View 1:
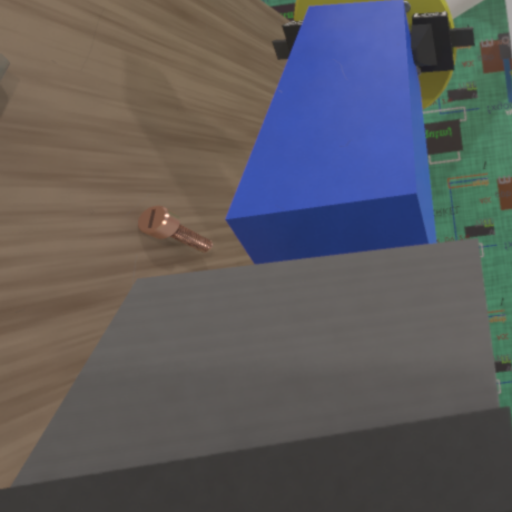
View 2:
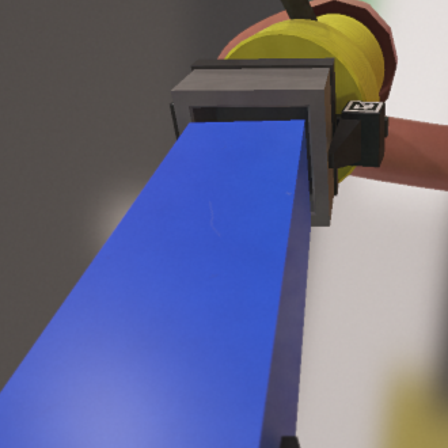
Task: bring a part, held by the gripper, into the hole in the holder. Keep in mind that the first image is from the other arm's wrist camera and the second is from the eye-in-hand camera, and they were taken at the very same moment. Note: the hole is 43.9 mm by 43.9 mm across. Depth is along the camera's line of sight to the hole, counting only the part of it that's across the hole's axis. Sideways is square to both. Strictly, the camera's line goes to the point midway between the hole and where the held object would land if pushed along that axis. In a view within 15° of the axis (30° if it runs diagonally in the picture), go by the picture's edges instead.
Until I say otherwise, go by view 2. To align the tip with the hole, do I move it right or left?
Left
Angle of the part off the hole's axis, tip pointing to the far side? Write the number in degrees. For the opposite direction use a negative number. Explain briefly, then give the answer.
If it were straight, the part would be seen about 26° from end-on
It's seen about 24° from end-on
Its rear end leans 26 - 24 = 2° to the near side, so its tip points to the far side
Answer: 2
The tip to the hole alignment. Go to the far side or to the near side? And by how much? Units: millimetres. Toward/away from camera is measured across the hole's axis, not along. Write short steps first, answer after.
View 2: tip at (253, 175), hole at (255, 163)
View 1: tip at (351, 268), hole at (360, 348)
Let g be the gap along the axis, d the offset away from view 2's camera, and s the offset to the right in view 2
s ≈ 1.1 mm
In view 2 it looks 4.3 mm out along the axis: 0.41 g + 0.91 d - 0.01 s = 4.3
In view 1 it looks 19.2 mm out along the axis: 0.83 g - 0.38 d - 0.42 s = 19.2
Solving: g = 21.4 mm, d = -4.9 mm
Answer: Far side, 4.9 mm
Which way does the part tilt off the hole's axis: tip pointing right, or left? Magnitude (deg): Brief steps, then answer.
Tip at (253, 175)
50 mm back along its center line: (232, 243)
If it were straight, that would be at (223, 244)
The difference has a component of 8.3 px right
At about 3.59 px/mm, that's 8.3 / 3.59 = 2.3 mm
Its rear end leans asin(2.3 / 50) = 3° that way, so its tip points left
Answer: Left, 3 deg
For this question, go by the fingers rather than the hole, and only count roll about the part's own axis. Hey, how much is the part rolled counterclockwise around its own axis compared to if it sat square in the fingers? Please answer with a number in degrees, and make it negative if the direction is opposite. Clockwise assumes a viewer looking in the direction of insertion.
0
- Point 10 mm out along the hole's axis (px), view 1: (365, 312)
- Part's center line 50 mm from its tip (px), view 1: (360, 157)
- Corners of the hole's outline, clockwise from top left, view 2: (191, 108), (307, 107), (313, 212), (210, 213)
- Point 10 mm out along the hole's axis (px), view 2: (251, 173)
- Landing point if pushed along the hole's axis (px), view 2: (263, 154)
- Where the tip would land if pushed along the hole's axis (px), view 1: (339, 340)
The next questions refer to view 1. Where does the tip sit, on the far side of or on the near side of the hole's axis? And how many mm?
Near side, 2.5 mm
